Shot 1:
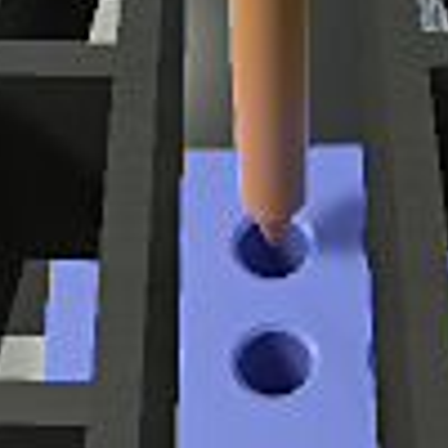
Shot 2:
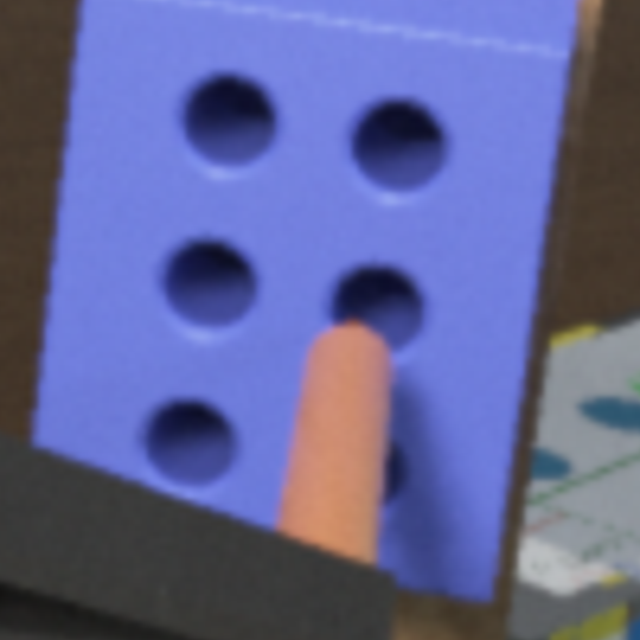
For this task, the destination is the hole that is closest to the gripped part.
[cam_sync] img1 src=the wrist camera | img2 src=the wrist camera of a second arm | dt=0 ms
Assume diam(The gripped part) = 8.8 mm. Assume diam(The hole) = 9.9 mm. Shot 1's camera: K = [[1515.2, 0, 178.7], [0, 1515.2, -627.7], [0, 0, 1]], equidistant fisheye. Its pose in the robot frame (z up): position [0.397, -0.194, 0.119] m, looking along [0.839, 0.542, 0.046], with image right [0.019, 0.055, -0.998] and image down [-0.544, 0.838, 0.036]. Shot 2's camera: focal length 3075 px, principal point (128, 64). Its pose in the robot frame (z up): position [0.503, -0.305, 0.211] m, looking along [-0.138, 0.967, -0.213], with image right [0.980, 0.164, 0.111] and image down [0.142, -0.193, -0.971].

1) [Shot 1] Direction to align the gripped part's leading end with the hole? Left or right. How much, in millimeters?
left, 0.1 mm
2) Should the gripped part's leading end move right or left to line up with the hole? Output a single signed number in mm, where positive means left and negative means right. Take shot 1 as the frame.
0.1
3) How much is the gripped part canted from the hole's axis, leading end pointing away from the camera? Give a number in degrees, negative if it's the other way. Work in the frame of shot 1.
-3
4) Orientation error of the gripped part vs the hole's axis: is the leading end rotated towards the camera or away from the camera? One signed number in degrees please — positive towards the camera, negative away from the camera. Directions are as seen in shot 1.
3
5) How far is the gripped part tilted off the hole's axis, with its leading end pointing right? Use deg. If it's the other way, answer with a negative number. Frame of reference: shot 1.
0
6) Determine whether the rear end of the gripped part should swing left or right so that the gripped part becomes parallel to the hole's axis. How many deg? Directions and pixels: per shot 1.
0 deg
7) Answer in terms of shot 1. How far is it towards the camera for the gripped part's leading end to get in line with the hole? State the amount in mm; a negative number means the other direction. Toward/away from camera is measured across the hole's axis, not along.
-1.9
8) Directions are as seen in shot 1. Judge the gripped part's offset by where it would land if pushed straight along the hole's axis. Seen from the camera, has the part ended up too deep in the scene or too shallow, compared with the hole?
Too shallow
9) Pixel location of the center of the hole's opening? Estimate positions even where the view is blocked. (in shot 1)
(273, 244)
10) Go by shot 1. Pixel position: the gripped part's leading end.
(274, 244)
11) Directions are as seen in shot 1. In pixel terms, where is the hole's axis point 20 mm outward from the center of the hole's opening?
(272, 184)
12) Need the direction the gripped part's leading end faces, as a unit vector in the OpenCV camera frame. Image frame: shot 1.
[0.06, 0.87, 0.49]
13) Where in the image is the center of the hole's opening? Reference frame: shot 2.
(376, 315)
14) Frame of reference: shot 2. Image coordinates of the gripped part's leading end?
(354, 324)
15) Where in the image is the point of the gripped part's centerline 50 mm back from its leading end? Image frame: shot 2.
(333, 483)
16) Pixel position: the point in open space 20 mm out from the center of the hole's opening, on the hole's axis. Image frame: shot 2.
(358, 369)
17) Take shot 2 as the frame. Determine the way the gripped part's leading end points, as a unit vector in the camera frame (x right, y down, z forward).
[0.11, -0.20, 0.97]
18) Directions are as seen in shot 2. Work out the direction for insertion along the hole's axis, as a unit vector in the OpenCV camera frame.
[0.16, -0.19, 0.97]
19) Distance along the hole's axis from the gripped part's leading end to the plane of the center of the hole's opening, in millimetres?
4.3 mm
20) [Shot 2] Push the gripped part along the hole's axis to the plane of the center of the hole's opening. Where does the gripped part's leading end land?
(358, 313)
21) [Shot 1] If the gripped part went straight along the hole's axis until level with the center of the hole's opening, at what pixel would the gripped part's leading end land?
(274, 256)
